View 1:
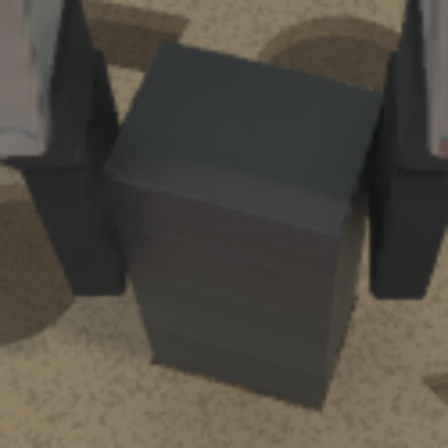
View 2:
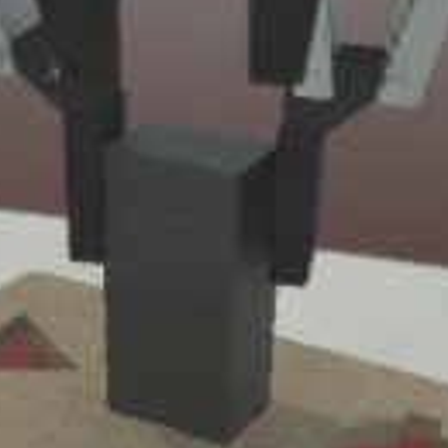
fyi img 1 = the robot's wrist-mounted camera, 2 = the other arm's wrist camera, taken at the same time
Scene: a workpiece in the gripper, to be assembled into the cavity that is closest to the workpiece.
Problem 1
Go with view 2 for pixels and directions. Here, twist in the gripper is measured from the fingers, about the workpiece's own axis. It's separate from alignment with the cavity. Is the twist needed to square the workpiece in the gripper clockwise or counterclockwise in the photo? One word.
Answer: counterclockwise
